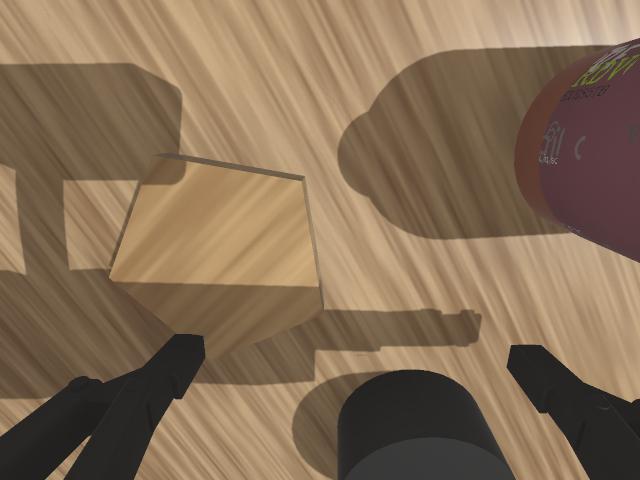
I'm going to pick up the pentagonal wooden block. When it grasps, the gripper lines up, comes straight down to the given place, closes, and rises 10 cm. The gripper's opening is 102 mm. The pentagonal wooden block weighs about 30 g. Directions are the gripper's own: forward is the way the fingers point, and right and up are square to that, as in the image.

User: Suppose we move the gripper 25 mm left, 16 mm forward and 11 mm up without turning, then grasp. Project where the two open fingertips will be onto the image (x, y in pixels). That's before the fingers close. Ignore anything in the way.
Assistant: (153, 294) and (424, 301)

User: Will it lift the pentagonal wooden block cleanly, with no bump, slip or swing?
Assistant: No
